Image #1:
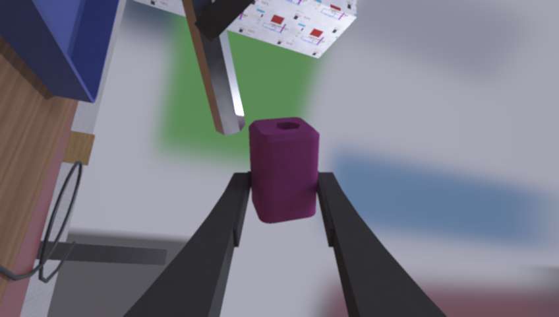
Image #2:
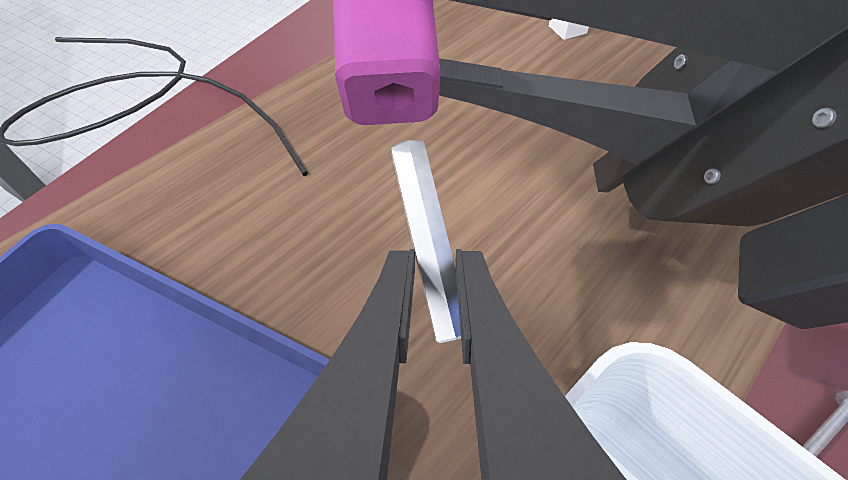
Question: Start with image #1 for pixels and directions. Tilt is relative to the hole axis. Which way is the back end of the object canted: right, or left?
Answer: It's canted left.

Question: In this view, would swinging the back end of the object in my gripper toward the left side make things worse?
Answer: Yes

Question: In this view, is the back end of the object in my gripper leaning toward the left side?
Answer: Yes

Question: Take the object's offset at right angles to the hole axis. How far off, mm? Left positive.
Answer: 18.8 mm

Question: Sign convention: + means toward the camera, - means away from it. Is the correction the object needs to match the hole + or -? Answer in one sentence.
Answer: The correction is -.

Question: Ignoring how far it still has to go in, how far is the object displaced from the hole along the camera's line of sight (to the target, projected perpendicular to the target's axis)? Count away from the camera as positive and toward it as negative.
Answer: -6.2 mm

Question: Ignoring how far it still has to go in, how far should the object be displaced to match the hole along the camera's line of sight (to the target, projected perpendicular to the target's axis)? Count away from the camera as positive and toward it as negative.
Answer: +6.2 mm

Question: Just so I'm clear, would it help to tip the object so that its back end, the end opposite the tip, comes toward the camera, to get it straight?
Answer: No

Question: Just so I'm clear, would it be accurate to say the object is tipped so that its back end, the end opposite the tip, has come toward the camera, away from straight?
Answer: Yes

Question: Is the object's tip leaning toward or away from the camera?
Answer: It's leaning away from the camera.
